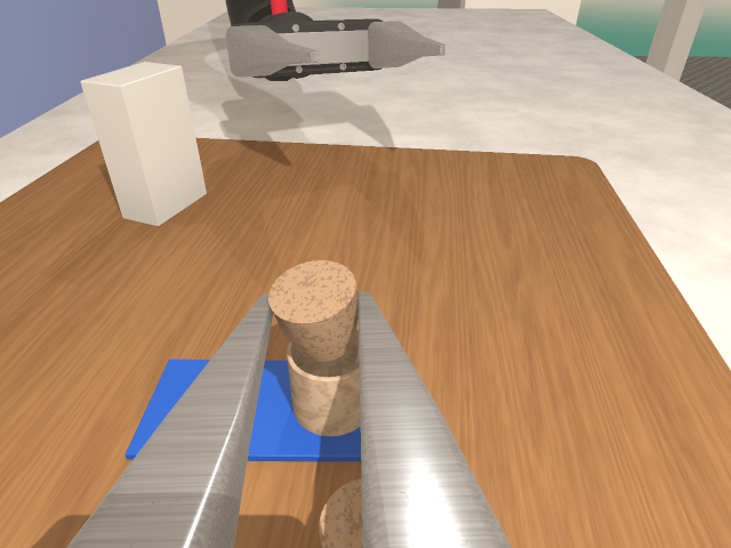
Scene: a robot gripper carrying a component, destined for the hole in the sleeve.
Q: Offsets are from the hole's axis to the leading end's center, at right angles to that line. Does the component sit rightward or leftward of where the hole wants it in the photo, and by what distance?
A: Leftward, 1.2 mm

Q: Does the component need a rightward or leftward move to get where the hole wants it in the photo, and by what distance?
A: Rightward, 1.2 mm

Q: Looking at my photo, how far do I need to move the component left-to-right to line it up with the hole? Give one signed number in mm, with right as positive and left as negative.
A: +1.2 mm

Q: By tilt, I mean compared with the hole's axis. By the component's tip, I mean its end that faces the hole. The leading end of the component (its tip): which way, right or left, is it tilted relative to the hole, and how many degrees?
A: Right, 9°

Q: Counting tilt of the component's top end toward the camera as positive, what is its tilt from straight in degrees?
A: 7°
